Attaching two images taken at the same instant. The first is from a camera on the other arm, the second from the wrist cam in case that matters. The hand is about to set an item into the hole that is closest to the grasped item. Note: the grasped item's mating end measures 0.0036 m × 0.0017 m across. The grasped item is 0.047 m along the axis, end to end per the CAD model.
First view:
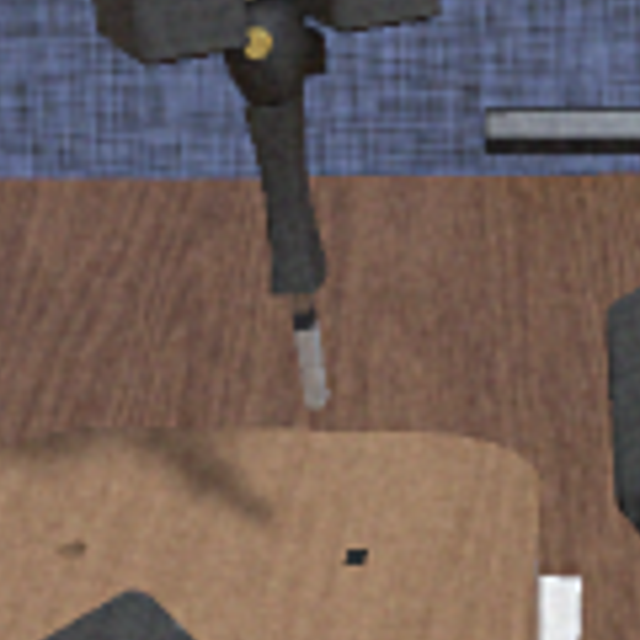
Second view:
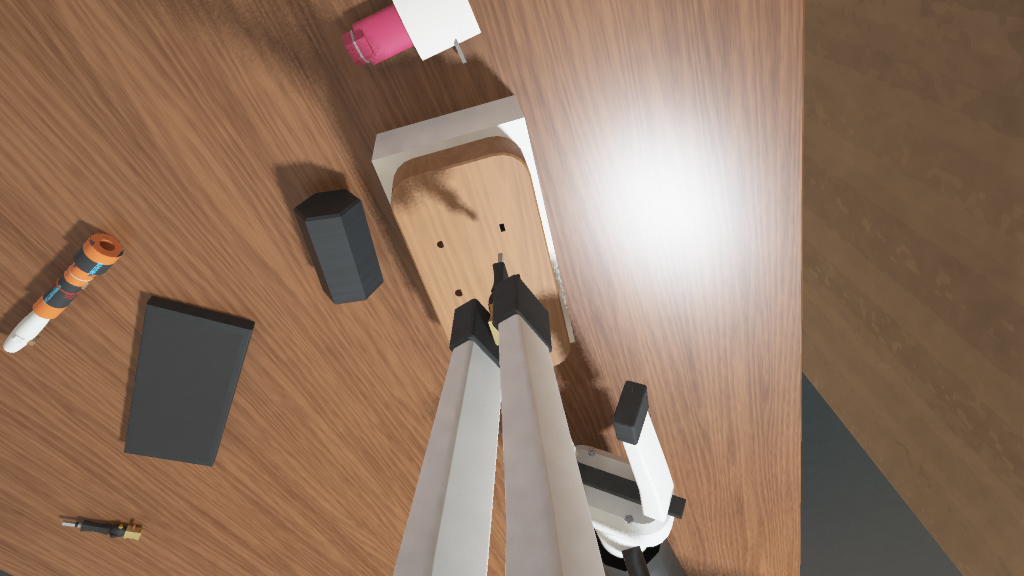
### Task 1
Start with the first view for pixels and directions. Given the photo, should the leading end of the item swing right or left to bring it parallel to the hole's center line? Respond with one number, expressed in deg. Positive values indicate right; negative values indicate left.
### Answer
-6.3

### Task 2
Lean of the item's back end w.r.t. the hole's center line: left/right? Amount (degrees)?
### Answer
left, 6.3°

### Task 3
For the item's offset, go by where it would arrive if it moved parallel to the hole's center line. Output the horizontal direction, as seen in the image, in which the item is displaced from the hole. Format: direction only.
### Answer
left

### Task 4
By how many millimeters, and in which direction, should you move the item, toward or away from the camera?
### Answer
3 mm away from the camera

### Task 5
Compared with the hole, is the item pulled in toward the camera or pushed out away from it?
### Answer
Pulled in

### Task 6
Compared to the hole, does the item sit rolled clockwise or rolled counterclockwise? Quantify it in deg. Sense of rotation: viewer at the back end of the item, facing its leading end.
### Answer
Unclear from this view: somewhere between 6.0° clockwise and 25.0° counterclockwise. I'd look again from closer, or from another side.

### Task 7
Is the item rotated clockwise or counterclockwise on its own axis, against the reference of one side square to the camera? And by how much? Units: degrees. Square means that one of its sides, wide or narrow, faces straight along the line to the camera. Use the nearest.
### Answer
Hard to tell from this view: somewhere between 46.0° clockwise and 16.0° counterclockwise. I'd look again from closer, or from another side.

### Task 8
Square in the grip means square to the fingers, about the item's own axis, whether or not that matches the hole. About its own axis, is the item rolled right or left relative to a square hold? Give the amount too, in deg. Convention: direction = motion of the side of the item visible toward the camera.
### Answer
Hard to tell from this view: somewhere between 36.0° left and 5.0° left. A closer look or another angle would help.

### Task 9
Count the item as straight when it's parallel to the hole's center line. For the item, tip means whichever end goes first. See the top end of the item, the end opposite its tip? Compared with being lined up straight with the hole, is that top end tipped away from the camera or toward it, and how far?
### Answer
Away from the camera, 4.3 degrees.

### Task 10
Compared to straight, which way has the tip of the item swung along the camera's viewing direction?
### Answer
Toward the camera
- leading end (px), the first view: [316, 402]
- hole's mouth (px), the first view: [356, 556]
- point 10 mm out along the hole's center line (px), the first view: [354, 456]
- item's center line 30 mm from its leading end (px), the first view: [270, 72]
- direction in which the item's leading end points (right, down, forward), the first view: [0.11, 0.95, 0.31]
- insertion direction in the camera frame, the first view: [0.00, 0.93, 0.37]
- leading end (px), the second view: [501, 256]
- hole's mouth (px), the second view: [502, 227]
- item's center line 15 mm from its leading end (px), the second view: [500, 277]
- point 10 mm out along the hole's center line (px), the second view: [505, 240]
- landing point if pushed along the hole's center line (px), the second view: [496, 235]
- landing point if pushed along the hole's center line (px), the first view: [320, 568]

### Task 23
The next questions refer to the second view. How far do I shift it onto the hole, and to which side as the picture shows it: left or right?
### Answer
3 mm to the right

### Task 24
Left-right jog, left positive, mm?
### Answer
-3 mm

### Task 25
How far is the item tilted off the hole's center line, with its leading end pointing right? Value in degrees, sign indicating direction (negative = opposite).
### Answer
7.0

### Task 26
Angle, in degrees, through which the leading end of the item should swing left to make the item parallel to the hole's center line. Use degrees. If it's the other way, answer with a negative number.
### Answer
7.0
